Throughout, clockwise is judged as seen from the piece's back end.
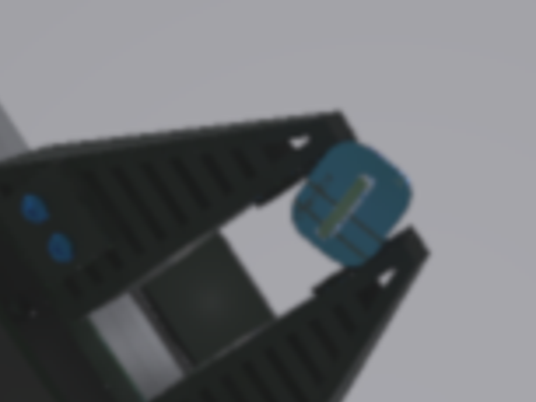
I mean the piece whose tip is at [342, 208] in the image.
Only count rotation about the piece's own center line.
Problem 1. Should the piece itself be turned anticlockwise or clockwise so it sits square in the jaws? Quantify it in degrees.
19° anticlockwise
